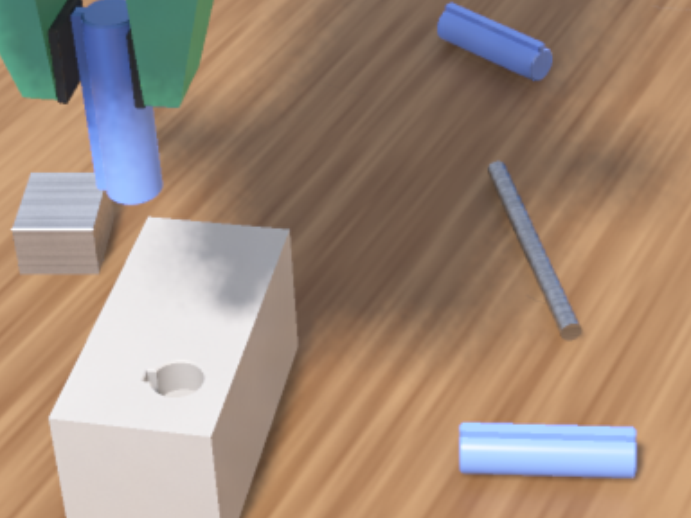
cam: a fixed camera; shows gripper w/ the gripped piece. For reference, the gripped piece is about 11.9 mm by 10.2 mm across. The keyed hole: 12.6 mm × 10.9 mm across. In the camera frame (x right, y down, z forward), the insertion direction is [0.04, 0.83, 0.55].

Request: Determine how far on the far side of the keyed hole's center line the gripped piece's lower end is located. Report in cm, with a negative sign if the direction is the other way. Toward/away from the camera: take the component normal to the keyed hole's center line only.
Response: -1.3

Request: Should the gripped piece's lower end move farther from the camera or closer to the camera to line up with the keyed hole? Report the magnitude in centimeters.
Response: 1.3 cm farther

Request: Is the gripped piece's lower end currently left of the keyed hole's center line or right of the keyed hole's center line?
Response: Left

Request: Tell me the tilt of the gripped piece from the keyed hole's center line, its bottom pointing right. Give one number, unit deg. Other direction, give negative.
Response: 0
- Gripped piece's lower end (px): (135, 189)
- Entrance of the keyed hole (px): (177, 378)
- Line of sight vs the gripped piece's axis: 54°
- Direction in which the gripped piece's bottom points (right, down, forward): [0.05, 0.82, 0.56]
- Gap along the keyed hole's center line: 5.8 cm
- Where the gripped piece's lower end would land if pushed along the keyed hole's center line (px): (165, 423)
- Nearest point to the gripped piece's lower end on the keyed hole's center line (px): (149, 148)
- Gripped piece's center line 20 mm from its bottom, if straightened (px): (123, 97)
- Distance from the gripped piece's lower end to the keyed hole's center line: 1.4 cm
